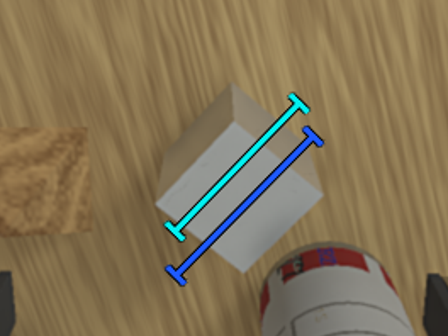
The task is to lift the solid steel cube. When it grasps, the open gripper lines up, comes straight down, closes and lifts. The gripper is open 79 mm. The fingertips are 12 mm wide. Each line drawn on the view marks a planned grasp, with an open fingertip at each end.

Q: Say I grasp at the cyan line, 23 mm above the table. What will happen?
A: It's held firmly, and lifts cleanly.
